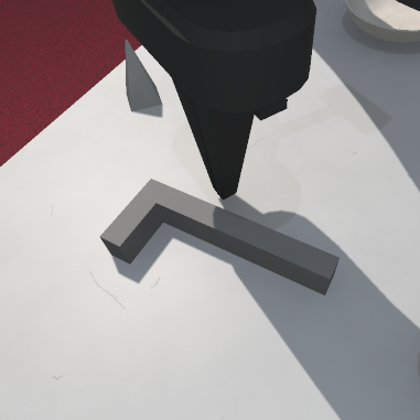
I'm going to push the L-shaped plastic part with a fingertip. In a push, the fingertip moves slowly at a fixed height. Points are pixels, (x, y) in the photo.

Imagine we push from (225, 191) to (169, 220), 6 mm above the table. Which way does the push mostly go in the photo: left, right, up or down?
left

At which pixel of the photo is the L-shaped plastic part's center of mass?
(211, 232)

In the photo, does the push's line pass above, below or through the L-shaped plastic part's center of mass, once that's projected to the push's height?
Above it

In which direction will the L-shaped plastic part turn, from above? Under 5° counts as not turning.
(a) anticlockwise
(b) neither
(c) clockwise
a
